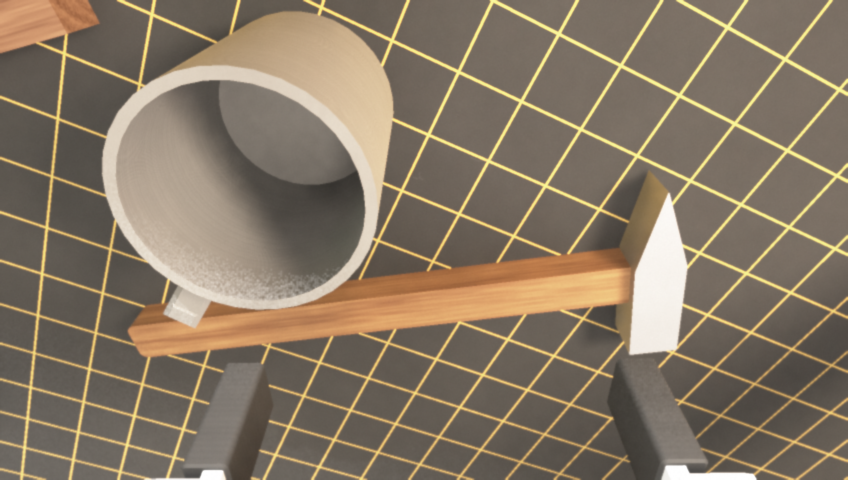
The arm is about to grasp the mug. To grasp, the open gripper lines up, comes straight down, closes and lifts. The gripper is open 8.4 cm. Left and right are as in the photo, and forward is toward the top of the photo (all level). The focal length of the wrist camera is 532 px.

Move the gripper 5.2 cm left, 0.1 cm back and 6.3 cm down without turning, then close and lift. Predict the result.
It's held firmly, and lifts cleanly.

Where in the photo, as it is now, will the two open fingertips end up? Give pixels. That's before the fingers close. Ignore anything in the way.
[164, 251] and [405, 248]

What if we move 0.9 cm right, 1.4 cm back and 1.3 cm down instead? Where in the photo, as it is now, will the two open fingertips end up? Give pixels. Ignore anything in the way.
[319, 386] and [618, 382]

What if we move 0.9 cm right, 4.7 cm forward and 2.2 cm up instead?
[250, 278] and [758, 272]
